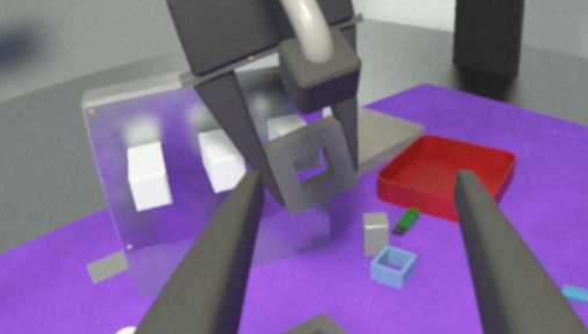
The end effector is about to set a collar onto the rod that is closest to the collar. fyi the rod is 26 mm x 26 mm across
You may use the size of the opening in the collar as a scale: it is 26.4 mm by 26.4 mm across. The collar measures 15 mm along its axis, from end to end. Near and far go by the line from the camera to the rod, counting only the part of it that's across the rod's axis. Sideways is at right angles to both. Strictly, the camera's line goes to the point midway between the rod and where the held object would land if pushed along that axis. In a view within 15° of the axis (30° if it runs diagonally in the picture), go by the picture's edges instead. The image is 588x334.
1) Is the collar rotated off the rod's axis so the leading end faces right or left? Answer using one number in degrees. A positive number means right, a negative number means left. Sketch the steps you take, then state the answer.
Leading end at [307, 161]
10 mm back along its center line: [312, 167]
If it were straight, that would be at [312, 167]
The difference has a component of 0.4 px left
At about 1.39 px/mm, that's 0.4 / 1.39 = 0.3 mm
Its rear end leans asin(0.3 / 10) = 2° that way, so its leading end points right
=> 2
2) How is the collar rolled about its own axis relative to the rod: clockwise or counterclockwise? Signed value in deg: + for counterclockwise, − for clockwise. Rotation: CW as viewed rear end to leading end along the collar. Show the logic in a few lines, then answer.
Across its leading end, its midline runs from [272, 177] to [341, 146]
Matched to the rod, that would run from [270, 169] to [342, 154]
So it's rolled about 13° counterclockwise
=> 13
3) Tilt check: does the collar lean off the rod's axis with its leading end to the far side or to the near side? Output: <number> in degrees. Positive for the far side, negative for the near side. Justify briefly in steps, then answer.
Leading end at [307, 161]
10 mm back along its center line: [312, 167]
If it were straight, that would be at [312, 167]
The difference has a component of 0.2 px to the near side
At about 1.16 px/mm, that's 0.2 / 1.16 = 0.2 mm
Its rear end leans asin(0.2 / 10) = 1° that way, so its leading end points to the far side
=> 1
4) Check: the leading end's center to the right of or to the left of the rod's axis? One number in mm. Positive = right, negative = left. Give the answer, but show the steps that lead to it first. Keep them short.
Leading end at [307, 161], rod at [306, 156]
Gap along the axis ≈ 5.0 mm
Pushed straight on, it lands at [305, 159]
Its miss has a component of 2.7 px left
Scale that way ≈ 1.34 px/mm
Offset = 2.7 / 1.34 = 2.0 mm
=> -2.0
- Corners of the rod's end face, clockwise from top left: [291, 146], [319, 140], [320, 166], [294, 172]
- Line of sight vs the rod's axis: 32°
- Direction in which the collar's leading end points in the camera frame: [-0.47, -0.38, 0.80]
